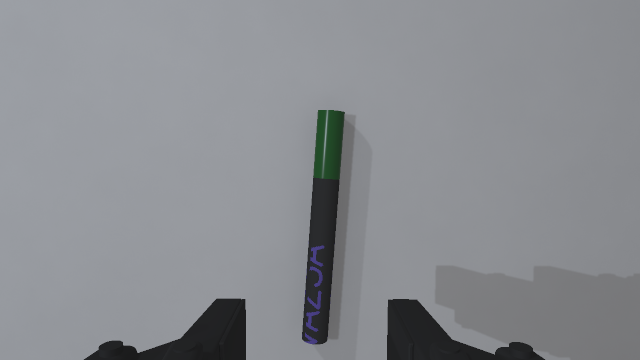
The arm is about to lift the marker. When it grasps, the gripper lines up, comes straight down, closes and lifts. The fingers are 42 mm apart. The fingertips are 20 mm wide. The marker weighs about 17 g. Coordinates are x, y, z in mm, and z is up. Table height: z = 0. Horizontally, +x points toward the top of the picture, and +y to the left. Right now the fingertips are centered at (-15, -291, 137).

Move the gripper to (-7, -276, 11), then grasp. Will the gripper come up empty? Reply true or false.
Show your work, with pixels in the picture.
Open fingertips: (257, 227) and (327, 227)
Their height above the table: 11 mm
Way in: a finger hits the marker at (328, 212).
Answer: true

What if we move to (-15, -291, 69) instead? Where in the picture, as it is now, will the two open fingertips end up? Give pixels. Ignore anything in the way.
(271, 268) and (362, 268)

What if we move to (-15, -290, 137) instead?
(244, 332) and (385, 332)
